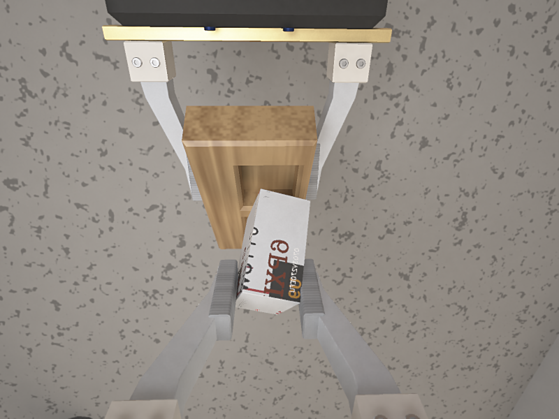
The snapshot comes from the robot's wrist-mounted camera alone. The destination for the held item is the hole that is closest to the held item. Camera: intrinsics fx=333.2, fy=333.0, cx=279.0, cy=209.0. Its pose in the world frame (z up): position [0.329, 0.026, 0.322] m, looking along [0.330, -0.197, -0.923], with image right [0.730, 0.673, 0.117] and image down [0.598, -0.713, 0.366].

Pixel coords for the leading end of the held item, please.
(276, 210)
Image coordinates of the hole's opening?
(268, 190)
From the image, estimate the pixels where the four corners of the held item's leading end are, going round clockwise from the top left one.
(260, 188), (310, 200), (288, 228), (247, 218)
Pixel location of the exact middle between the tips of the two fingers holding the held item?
(267, 270)
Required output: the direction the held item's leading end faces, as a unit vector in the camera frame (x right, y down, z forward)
[0.13, -0.89, 0.45]
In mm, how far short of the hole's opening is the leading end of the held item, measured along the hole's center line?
13 mm
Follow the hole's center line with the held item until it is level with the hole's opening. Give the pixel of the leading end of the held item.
(275, 188)
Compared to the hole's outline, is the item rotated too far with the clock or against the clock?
with
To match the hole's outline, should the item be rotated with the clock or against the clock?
against
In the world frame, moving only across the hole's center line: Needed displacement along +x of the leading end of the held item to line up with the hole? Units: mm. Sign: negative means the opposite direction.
-1
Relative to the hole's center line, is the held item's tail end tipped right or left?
Left
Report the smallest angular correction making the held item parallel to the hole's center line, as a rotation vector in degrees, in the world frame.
[-6, 4, 6]
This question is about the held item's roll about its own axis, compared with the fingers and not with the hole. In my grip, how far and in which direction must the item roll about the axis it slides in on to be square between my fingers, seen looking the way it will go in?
13° counterclockwise
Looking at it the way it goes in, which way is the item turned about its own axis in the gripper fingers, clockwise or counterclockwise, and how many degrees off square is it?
13° clockwise
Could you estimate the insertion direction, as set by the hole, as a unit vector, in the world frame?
[-0.40, 0.52, -0.76]
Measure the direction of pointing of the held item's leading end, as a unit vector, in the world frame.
[-0.29, 0.63, -0.72]
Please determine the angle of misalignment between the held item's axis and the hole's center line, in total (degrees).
9°
